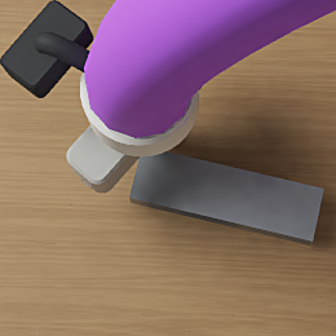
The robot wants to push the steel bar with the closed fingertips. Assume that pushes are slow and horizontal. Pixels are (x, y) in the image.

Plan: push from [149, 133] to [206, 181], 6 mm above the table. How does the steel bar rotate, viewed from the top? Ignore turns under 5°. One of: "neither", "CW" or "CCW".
CCW
